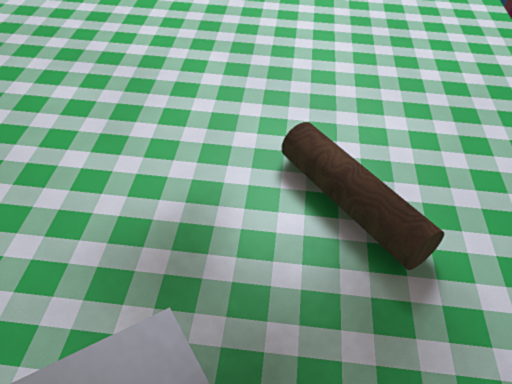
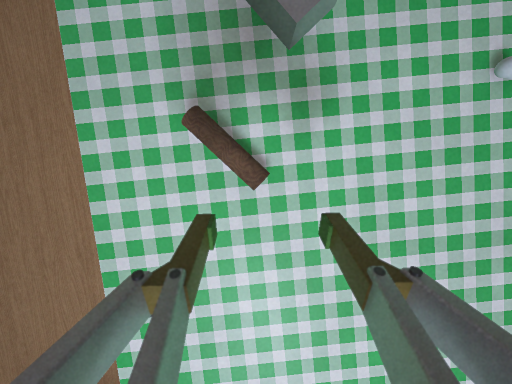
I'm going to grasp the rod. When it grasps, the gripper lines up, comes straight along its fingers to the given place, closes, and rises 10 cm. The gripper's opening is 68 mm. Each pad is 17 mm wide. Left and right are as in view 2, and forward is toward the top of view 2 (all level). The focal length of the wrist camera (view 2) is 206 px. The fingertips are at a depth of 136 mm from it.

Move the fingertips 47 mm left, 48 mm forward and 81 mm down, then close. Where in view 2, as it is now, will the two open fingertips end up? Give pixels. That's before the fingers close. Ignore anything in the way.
(183, 159) and (249, 159)

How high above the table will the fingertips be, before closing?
15 mm

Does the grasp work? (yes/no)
no
